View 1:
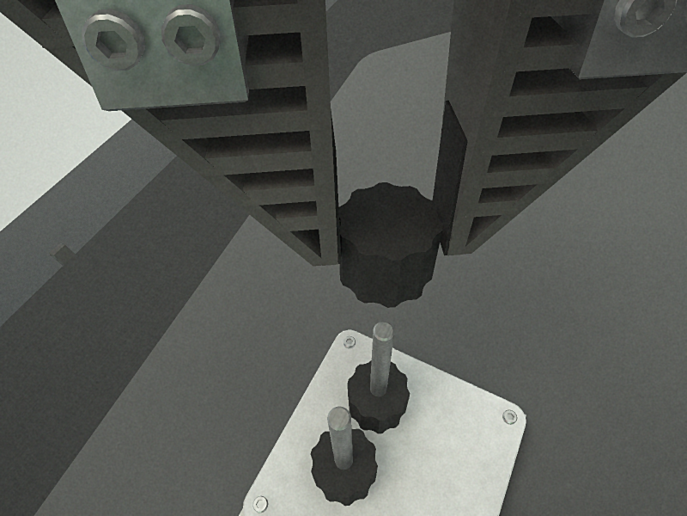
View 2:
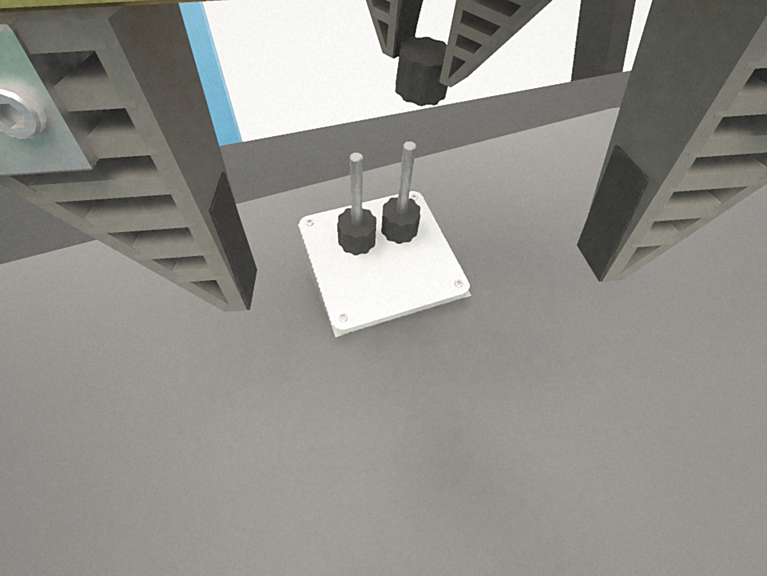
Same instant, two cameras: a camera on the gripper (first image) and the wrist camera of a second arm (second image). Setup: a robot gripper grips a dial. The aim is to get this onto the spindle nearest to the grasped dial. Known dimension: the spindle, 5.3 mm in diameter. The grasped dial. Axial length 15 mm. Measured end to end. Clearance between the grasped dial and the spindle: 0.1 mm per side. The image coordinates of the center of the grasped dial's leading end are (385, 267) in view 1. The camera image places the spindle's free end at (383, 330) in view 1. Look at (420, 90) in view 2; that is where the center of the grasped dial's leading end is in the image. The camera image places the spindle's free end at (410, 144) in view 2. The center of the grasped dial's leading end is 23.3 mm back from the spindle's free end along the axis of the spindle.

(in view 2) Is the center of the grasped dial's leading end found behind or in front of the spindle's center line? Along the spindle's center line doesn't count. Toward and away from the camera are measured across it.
Behind
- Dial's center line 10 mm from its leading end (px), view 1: (387, 236)
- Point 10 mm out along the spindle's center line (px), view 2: (412, 124)
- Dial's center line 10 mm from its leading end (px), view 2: (425, 64)
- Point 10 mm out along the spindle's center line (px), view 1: (385, 310)
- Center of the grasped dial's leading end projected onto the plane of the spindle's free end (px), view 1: (380, 319)

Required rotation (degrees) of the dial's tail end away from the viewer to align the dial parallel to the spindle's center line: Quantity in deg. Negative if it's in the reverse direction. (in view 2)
-3

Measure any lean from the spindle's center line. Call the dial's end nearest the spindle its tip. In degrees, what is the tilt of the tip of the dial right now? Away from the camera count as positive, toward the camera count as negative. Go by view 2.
-3°
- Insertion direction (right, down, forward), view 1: [0.03, 0.58, 0.82]

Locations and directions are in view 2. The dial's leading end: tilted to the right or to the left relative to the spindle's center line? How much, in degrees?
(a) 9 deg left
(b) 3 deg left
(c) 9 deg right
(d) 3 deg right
b
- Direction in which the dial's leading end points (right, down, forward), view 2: [-0.11, 0.55, 0.83]
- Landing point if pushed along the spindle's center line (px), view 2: (413, 140)
